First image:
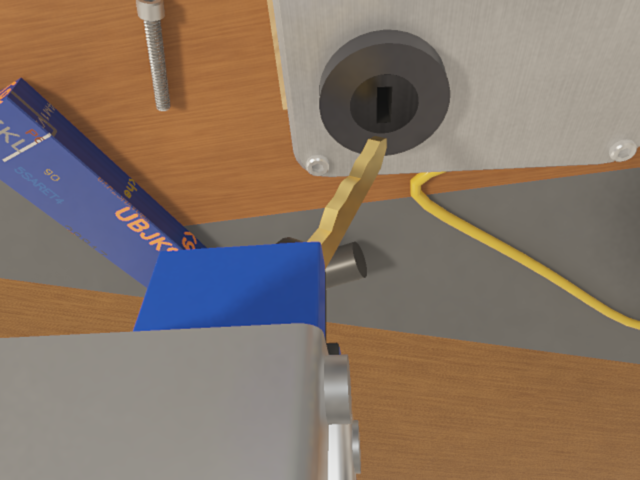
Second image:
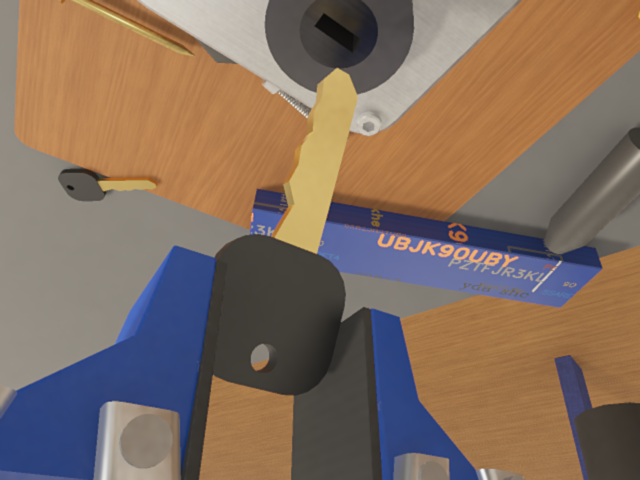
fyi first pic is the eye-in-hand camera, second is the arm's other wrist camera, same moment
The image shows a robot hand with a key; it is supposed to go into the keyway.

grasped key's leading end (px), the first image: (380, 141)
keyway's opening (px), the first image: (384, 105)
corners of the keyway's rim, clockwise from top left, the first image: (376, 87), (392, 86), (390, 122), (376, 123)
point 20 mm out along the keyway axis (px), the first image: (393, 171)
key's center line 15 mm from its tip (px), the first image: (349, 196)
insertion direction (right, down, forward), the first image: [0.01, -0.75, 0.66]
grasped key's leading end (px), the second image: (339, 74)
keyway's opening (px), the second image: (338, 33)
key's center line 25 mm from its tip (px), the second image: (300, 213)
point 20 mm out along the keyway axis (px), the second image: (332, 102)
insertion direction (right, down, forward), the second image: [0.07, -0.77, 0.63]
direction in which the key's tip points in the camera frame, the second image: [0.25, -0.94, 0.25]
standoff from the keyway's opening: 9 mm
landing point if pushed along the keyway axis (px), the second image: (342, 44)
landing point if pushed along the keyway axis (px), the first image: (377, 112)
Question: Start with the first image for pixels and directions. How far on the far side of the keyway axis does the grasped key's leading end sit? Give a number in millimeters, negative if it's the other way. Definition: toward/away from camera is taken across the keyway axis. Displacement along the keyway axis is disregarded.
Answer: 2
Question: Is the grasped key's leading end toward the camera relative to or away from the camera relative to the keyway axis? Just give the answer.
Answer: away
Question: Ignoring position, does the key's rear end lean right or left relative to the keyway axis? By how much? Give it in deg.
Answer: 26 degrees left
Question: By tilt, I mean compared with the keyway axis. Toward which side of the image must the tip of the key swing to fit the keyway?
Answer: Left
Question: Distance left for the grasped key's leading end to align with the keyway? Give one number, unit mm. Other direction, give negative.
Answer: -2
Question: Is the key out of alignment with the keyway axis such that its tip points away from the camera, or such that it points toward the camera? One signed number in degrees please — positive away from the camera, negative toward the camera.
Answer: -1
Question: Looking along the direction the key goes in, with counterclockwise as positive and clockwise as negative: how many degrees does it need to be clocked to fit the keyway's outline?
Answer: -2°
